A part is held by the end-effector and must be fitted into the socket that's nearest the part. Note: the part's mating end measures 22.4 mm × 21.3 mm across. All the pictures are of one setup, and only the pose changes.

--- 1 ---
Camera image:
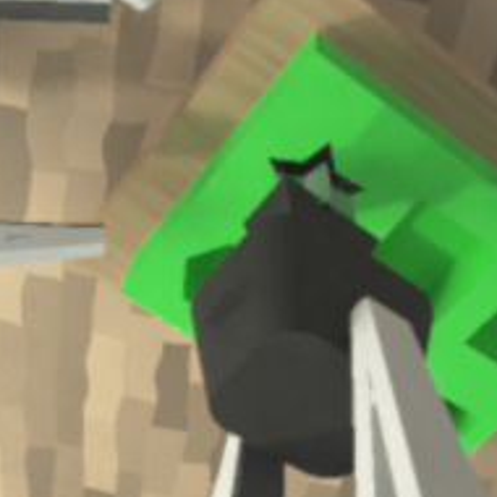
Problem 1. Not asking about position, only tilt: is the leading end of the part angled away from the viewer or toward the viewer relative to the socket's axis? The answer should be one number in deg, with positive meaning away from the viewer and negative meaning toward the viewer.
0
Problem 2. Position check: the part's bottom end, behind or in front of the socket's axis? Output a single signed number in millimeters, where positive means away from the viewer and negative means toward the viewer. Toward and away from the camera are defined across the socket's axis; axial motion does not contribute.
0.0
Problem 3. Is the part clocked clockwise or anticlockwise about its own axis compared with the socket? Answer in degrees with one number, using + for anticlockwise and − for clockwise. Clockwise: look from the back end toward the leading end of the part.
0
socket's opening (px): [311, 187]

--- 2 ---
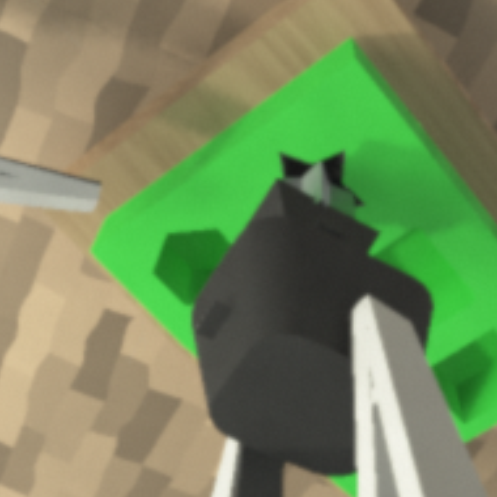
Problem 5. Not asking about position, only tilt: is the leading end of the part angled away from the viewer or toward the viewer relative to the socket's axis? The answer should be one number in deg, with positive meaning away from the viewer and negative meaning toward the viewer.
0
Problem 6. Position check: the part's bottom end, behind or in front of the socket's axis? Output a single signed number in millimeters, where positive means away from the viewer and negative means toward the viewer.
0.7
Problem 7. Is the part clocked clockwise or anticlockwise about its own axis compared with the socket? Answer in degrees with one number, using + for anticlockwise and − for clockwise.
22
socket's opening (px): [313, 191]

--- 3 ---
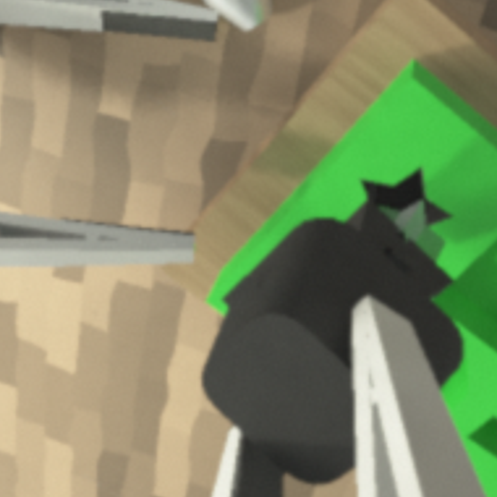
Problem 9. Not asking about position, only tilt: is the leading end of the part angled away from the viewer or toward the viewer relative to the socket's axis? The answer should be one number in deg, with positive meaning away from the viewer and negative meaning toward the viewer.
3
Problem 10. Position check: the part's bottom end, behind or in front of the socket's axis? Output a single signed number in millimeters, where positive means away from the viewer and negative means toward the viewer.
1.8
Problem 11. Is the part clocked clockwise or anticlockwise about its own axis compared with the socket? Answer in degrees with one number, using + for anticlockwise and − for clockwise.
-1
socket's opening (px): [400, 211]

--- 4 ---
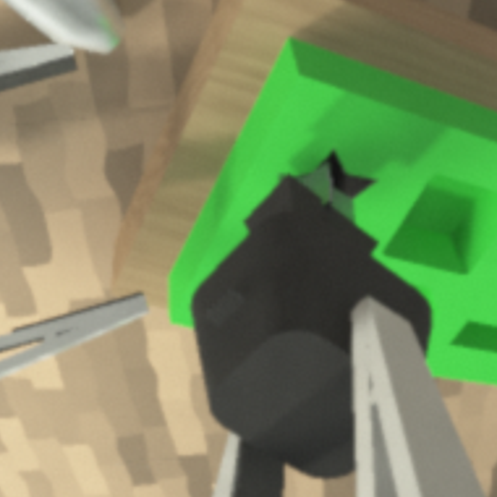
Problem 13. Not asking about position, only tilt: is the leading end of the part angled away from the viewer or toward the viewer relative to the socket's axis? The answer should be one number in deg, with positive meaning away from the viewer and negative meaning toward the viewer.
13
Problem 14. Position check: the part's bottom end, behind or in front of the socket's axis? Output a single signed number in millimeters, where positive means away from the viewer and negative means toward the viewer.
-4.3
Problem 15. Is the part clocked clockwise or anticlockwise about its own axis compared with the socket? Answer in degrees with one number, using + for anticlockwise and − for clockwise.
-16
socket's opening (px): [326, 192]

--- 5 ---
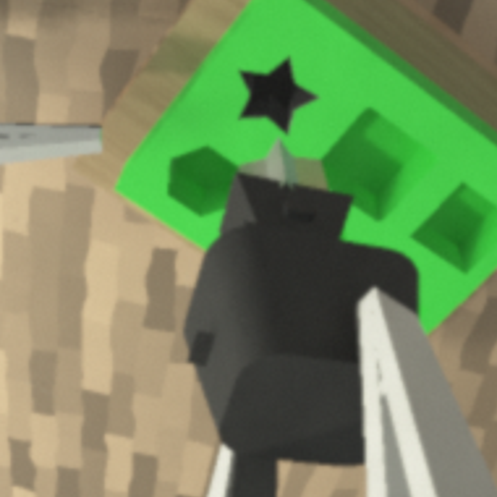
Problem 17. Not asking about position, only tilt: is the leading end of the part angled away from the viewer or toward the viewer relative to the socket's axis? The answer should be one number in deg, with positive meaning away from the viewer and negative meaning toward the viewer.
-3
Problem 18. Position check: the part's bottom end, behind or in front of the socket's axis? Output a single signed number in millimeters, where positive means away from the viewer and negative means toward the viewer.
-0.8
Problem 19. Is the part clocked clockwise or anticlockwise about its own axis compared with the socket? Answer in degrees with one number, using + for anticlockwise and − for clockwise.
21
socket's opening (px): [274, 96]

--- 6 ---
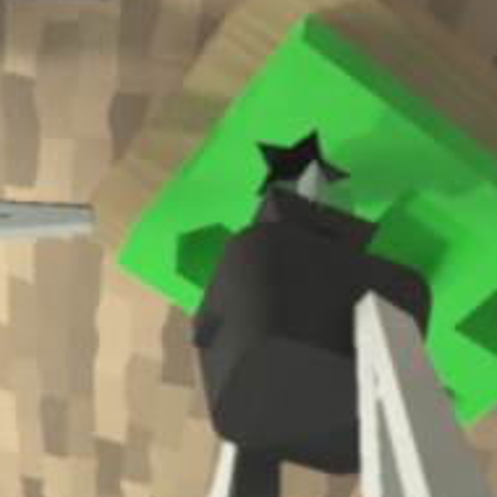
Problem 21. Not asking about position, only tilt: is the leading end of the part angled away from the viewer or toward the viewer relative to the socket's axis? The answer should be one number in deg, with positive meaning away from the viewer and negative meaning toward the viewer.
6
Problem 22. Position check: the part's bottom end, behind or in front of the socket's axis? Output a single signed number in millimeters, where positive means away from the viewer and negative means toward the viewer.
2.7
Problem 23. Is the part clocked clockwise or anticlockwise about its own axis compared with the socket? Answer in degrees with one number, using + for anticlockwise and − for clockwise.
15
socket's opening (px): [298, 172]
